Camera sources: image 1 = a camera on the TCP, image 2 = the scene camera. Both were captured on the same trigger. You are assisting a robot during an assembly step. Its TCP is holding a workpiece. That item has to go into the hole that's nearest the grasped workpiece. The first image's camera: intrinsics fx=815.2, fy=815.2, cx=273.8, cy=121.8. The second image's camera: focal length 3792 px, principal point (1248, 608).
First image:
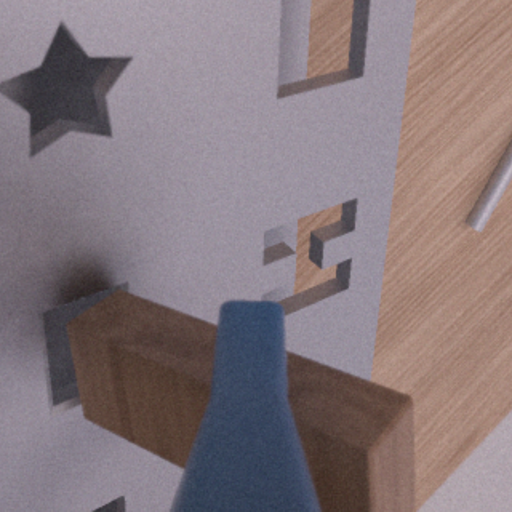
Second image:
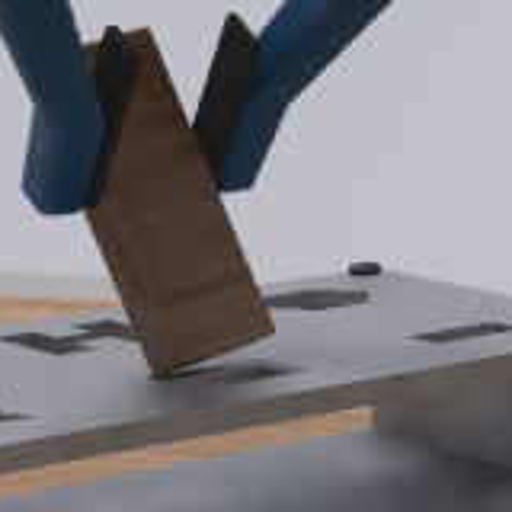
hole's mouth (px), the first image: (89, 350)
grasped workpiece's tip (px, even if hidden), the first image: (99, 352)
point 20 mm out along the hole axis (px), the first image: (140, 423)
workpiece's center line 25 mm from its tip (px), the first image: (209, 400)
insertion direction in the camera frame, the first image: [-0.57, -0.39, 0.72]
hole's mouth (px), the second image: (228, 373)
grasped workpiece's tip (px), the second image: (215, 356)
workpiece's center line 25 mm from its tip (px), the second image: (159, 222)
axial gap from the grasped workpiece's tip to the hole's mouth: 3.4 mm
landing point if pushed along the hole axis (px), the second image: (217, 374)
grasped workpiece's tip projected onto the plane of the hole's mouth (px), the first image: (91, 340)
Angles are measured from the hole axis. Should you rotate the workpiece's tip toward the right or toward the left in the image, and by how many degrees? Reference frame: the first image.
Toward the right, 22°
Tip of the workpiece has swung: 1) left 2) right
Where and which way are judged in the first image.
1
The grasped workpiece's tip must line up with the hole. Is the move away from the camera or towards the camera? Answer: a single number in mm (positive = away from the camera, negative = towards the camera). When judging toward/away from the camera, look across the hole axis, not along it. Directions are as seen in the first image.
+1.5
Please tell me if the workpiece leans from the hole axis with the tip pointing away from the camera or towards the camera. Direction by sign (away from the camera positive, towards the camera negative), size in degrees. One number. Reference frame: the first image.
+1
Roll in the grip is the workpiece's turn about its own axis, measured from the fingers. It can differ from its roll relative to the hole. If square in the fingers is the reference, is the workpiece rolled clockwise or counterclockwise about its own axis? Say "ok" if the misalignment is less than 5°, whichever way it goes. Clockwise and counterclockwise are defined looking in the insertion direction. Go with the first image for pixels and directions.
ok
